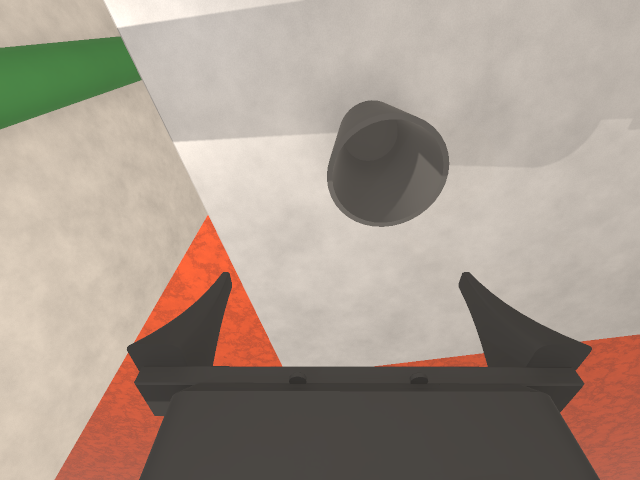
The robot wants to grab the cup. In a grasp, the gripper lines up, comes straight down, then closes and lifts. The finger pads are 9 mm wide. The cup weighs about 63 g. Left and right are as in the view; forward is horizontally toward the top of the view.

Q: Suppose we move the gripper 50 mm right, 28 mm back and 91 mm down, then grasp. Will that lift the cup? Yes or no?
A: No
